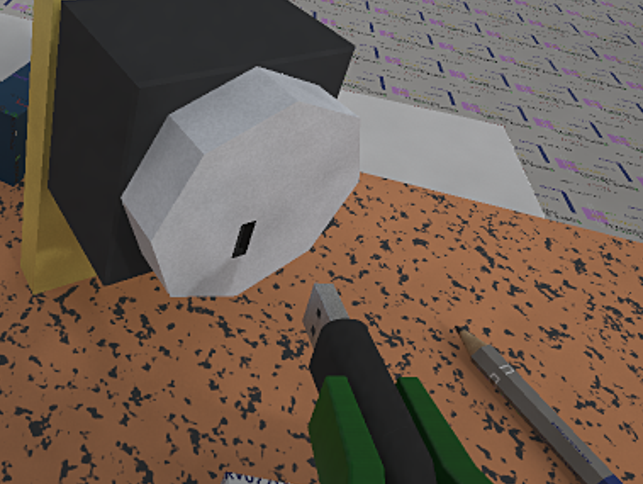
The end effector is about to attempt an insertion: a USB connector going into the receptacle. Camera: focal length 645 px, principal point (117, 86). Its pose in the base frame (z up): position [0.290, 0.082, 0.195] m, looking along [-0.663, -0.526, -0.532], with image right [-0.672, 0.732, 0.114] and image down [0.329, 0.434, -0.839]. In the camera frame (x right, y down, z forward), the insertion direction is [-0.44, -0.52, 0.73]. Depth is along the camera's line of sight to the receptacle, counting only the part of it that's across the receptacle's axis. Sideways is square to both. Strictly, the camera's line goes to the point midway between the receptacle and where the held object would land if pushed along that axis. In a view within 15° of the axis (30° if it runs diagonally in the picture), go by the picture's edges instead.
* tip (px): (317, 302)
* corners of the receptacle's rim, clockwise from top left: (241, 224), (256, 220), (245, 254), (231, 258)
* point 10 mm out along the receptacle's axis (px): (267, 268)
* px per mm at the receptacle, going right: 3.9
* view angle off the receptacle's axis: 60 degrees
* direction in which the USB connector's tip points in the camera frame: [-0.06, -0.47, 0.88]
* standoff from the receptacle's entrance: 26 mm
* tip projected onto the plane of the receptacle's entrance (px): (248, 223)

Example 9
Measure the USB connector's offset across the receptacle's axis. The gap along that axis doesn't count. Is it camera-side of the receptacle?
Yes.

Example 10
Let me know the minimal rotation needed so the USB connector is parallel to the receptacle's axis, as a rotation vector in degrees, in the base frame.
[-4, 2, 23]

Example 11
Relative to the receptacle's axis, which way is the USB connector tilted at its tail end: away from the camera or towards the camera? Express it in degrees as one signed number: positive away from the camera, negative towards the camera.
-19

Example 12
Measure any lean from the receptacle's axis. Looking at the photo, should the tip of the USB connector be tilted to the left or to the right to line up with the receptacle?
To the left.

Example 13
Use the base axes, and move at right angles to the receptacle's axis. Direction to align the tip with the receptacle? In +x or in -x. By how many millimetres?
0 mm

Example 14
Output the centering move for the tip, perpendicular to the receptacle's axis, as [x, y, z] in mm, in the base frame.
[0.1, 0.0, -5.8]
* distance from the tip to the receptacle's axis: 6 mm
